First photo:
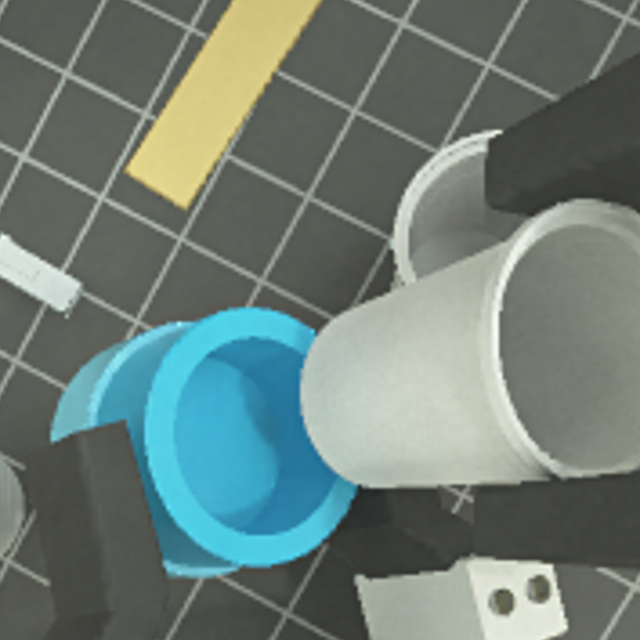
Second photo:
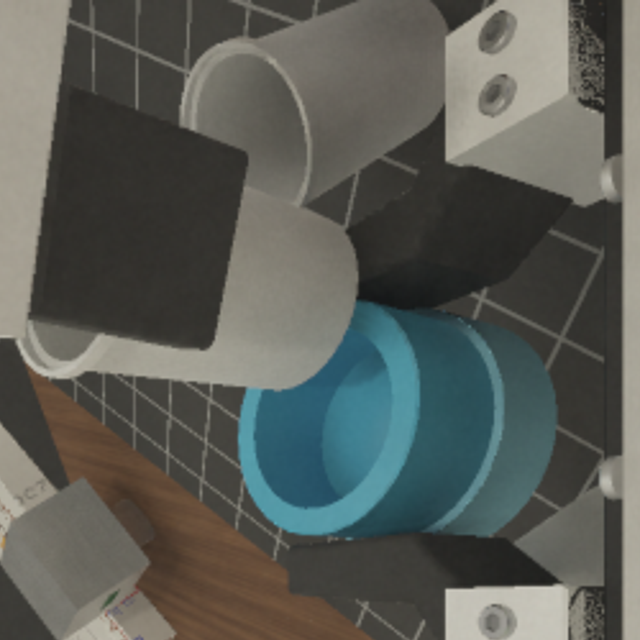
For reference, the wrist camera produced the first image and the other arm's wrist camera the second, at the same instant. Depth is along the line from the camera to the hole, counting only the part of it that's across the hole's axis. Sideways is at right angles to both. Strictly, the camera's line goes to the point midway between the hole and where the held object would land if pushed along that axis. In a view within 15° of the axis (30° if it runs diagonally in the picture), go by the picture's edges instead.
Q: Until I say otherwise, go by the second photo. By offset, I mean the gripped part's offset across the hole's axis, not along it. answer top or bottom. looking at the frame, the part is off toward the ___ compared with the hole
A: top
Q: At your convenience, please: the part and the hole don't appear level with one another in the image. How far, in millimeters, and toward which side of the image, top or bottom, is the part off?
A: Toward the top, 16.7 mm
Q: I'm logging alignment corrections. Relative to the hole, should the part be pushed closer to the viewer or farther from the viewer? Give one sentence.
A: It should be pushed closer to the viewer.
